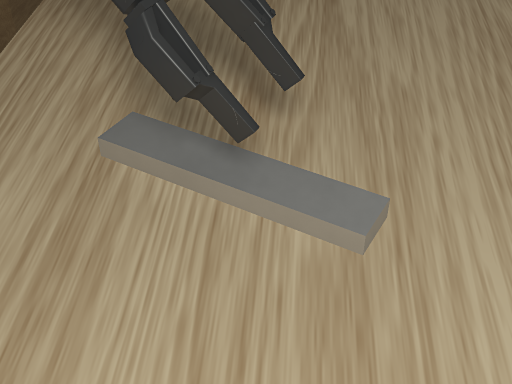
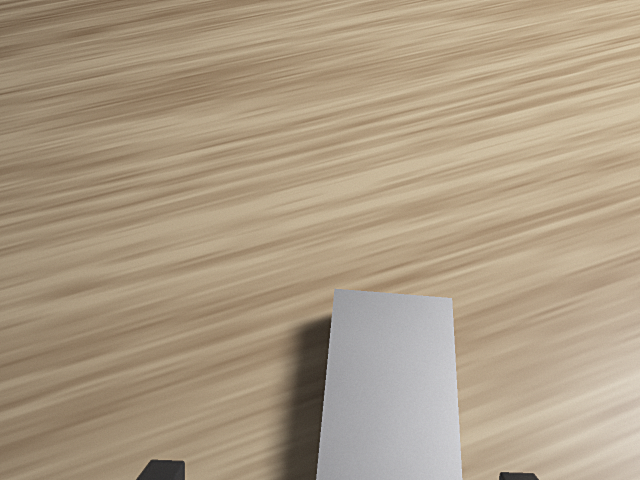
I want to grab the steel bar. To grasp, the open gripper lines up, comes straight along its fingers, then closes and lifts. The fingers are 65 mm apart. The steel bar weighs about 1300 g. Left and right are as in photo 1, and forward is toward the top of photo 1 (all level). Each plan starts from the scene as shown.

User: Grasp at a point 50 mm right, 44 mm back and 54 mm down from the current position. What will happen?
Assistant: It swings in the fingers, since they grip too far from its center of mass.

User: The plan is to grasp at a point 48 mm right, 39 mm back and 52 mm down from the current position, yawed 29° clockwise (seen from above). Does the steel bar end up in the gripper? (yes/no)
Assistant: no
